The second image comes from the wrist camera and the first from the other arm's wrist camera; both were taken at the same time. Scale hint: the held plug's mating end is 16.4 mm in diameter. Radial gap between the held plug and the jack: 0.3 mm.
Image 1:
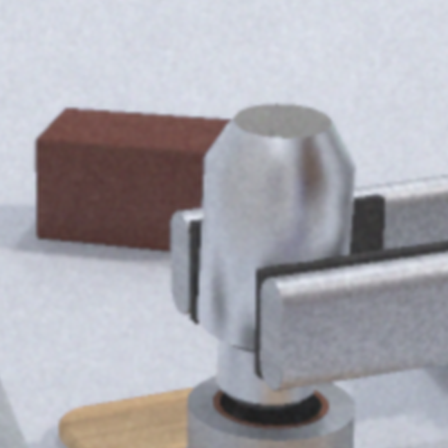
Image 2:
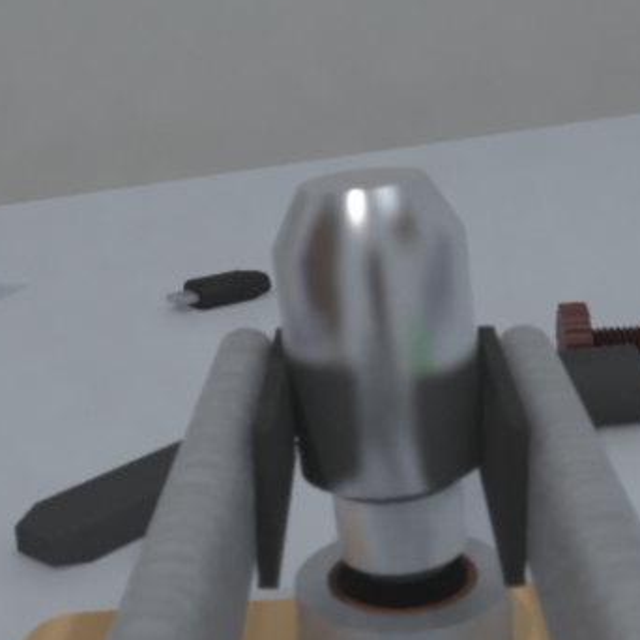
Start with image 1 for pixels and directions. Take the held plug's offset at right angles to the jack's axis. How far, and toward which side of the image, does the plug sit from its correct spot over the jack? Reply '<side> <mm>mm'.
left 0.9mm
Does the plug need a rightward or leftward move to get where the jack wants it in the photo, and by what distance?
Rightward, 0.9 mm
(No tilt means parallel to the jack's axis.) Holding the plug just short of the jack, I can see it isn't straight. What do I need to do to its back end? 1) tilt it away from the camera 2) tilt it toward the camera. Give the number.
1
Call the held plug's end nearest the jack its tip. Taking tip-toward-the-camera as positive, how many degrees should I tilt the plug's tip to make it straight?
3 degrees
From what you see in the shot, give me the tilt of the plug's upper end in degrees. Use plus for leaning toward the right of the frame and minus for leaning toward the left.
2°
